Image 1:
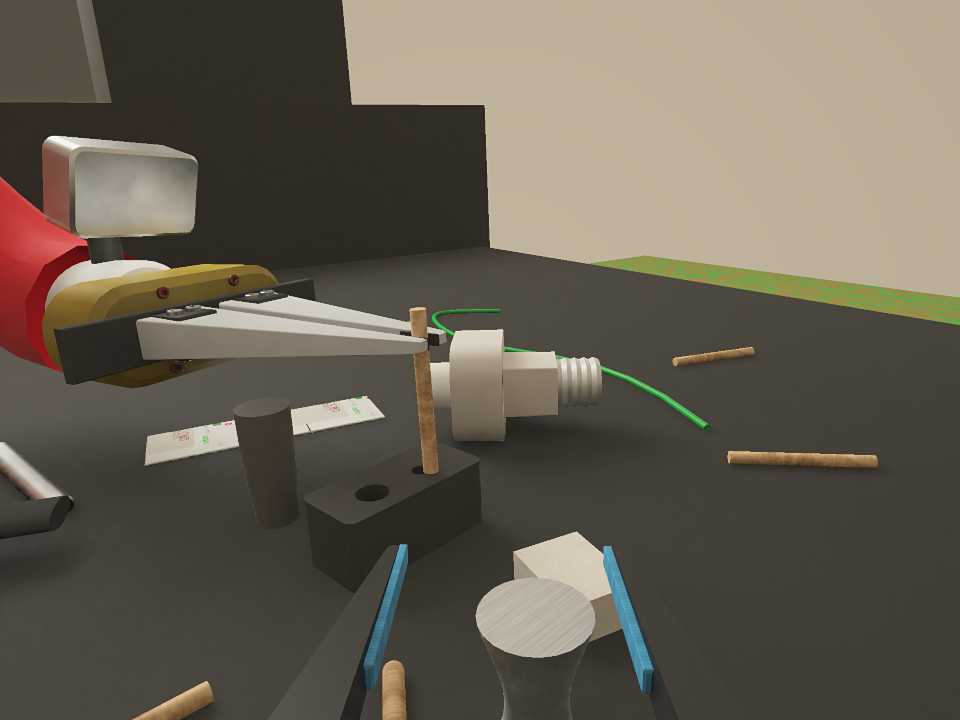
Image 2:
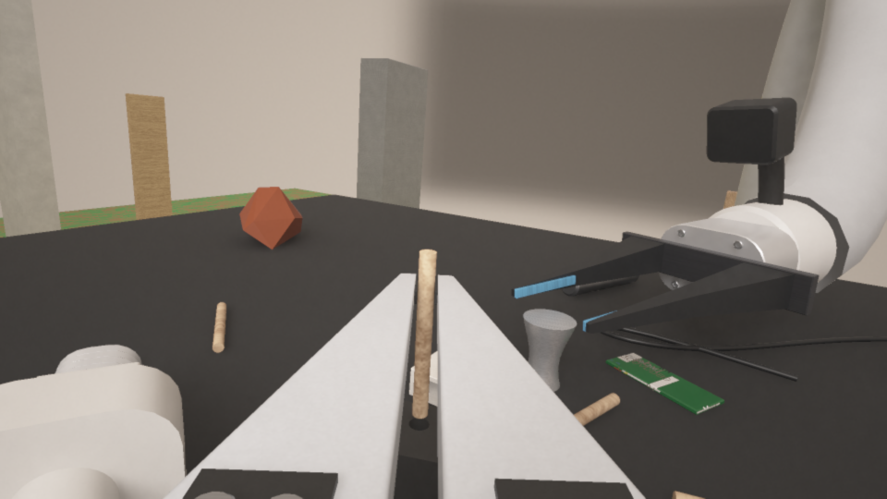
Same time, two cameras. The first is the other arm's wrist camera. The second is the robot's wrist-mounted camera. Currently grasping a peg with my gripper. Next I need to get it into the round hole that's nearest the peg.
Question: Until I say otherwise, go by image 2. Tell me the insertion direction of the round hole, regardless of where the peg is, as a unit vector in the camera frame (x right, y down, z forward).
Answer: [-0.08, 0.97, 0.25]
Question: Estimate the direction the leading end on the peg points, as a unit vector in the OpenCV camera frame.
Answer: [-0.06, 0.96, 0.28]
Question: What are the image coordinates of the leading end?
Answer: (420, 413)
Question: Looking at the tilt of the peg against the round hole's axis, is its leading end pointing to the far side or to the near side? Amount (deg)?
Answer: far side, 2°
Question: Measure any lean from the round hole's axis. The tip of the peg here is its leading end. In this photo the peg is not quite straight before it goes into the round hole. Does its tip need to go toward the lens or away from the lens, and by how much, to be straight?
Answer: Toward the lens, 2°
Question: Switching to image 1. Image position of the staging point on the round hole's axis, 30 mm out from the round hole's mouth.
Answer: (414, 391)
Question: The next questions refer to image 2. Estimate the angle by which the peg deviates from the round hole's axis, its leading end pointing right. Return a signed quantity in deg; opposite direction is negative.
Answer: 1
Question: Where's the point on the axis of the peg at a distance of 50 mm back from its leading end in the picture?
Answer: (426, 277)
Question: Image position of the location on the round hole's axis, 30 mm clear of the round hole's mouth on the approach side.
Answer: (425, 342)
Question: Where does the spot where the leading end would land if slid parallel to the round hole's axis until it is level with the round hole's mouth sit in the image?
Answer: (419, 415)
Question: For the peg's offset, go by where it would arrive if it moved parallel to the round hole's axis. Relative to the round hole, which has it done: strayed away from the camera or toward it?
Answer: away
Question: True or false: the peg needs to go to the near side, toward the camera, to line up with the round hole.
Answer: True
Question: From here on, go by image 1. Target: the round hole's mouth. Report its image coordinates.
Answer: (420, 469)
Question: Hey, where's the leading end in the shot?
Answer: (431, 470)
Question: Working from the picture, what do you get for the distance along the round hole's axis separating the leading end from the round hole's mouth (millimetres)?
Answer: 0.8 mm
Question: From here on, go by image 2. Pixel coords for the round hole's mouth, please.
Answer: (419, 424)
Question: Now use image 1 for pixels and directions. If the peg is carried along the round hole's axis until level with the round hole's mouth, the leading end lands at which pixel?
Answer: (431, 472)
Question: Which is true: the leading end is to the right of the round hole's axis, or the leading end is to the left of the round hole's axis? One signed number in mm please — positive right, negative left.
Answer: 3.7
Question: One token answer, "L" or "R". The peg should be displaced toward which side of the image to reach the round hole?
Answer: L
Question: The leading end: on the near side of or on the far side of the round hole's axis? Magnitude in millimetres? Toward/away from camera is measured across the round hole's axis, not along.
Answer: near side, 3.0 mm
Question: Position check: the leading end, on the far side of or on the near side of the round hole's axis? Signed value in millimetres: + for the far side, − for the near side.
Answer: -3.0
